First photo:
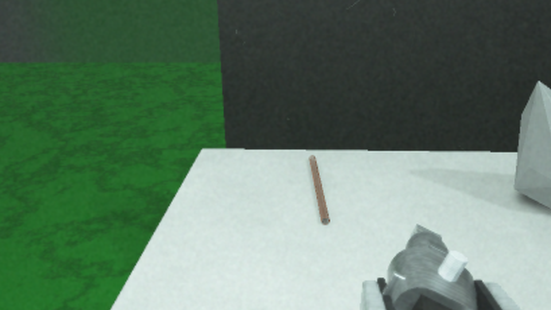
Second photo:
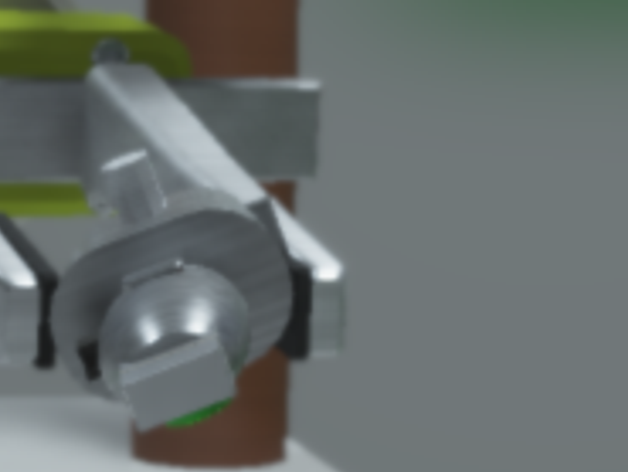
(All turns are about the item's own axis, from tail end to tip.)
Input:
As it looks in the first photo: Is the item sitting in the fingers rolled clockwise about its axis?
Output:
yes
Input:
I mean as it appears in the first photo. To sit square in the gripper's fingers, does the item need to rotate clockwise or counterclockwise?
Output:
counterclockwise
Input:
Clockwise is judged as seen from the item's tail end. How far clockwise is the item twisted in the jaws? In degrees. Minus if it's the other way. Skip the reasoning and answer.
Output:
23
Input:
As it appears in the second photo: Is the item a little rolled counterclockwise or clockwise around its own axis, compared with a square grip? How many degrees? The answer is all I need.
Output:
23° counterclockwise
